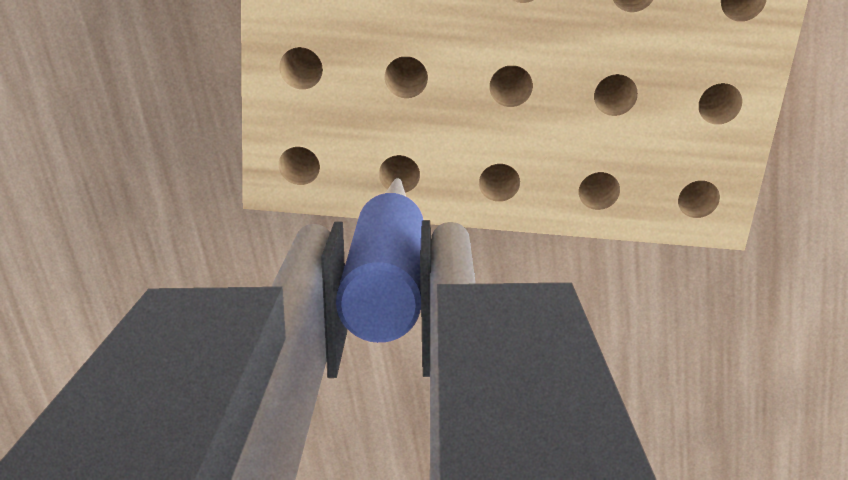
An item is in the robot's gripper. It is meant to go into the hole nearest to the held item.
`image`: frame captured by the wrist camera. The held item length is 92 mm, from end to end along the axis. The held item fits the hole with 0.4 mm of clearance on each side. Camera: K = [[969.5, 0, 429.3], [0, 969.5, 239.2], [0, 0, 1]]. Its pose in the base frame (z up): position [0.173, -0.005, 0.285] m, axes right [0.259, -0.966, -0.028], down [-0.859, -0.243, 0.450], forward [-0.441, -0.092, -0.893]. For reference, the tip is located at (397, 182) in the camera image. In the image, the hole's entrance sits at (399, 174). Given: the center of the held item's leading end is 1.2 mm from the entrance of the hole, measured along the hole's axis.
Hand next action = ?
Swing the item's back end 10.6 degrees away from the camera, pivoting on its tip. Shift the item 1.7 mm towards the camera. Then slide it straight in.
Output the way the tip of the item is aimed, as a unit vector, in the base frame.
[-0.18, -0.02, -0.98]
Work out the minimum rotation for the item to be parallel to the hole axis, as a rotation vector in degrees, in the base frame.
[1, -11, 0]
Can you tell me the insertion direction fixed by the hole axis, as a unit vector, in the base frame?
[0.00, 0.00, -1.00]
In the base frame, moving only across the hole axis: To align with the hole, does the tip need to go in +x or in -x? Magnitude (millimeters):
+x, 1.7 mm
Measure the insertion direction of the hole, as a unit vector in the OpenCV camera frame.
[0.03, -0.45, 0.89]
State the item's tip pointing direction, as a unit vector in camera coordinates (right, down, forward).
[0.00, -0.28, 0.96]
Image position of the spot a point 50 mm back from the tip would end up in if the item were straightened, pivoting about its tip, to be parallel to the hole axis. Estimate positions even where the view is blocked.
(383, 276)
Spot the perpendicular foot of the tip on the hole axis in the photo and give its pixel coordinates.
(399, 176)
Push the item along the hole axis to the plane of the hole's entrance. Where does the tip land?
(397, 180)
